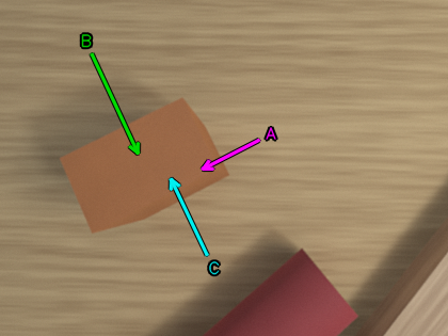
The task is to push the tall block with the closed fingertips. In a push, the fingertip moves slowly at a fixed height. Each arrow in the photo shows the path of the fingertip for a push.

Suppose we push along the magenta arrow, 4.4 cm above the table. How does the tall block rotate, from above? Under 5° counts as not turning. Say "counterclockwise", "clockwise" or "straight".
clockwise
